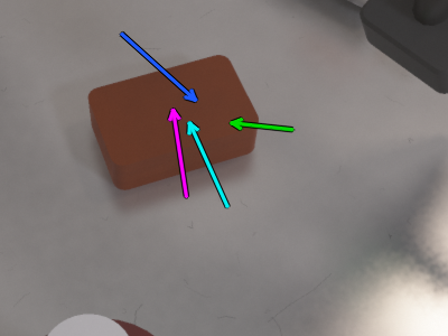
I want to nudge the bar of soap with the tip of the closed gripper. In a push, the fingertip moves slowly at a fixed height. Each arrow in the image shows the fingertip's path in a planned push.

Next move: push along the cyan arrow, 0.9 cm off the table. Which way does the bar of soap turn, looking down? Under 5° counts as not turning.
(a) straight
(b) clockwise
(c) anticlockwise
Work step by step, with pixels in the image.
The push goes from (227, 206) to (189, 123).
In the image, it goes mostly up.
The center of mass is at (172, 121).
The push's line passes right of the center of mass.
Pushing up, right of the center of mass, turns it counterclockwise.
Answer: c
